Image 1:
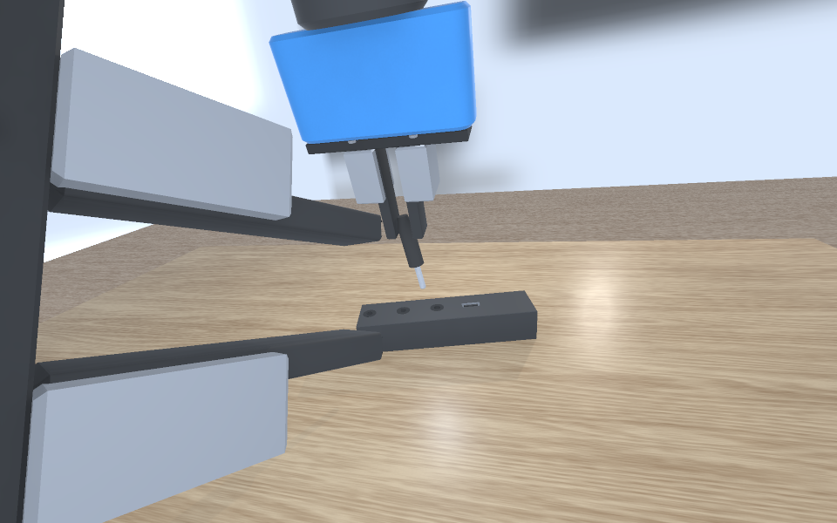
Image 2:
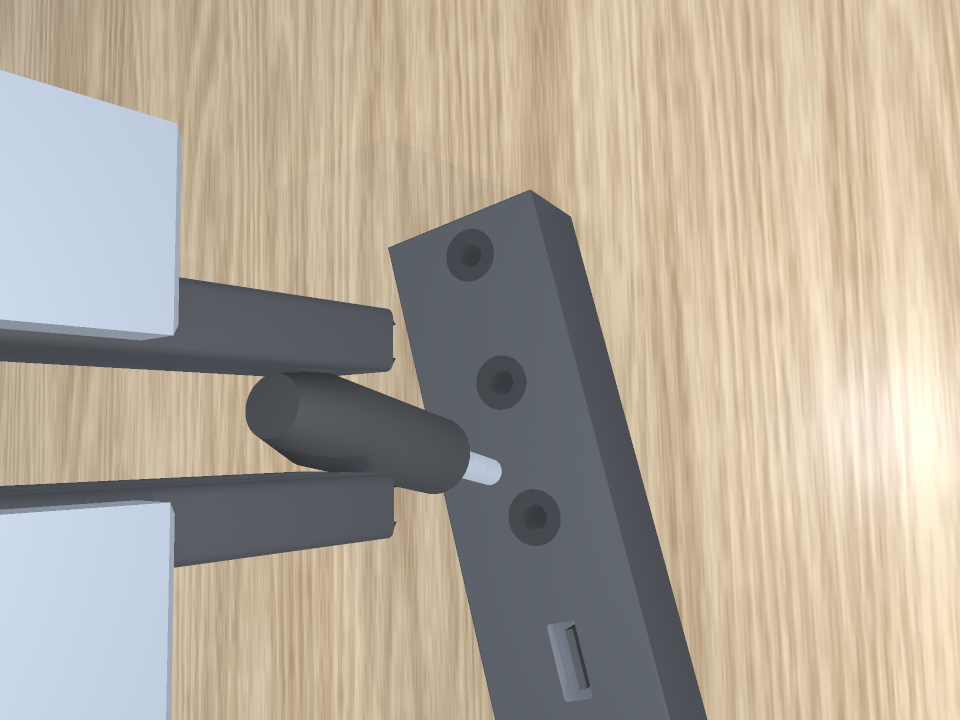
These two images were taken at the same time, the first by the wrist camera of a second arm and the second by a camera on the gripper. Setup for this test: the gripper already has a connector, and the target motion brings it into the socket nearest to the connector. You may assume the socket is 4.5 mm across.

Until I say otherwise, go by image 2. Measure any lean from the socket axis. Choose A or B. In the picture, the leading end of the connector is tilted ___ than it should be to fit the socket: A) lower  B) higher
A

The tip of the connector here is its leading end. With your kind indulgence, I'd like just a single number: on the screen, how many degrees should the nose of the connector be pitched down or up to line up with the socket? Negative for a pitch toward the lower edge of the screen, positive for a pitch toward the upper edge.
+10°
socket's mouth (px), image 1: (437, 307)
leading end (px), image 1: (423, 288)
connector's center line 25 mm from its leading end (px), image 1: (413, 255)
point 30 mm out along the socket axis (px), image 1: (433, 268)
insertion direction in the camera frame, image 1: [0.09, 0.92, 0.38]
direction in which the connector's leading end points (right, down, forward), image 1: [0.26, 0.90, 0.34]
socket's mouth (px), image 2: (534, 517)
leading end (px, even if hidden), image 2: (491, 472)
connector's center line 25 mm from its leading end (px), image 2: (409, 447)
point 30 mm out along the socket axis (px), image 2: (452, 538)
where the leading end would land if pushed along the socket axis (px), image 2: (529, 468)
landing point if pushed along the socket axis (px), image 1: (425, 307)
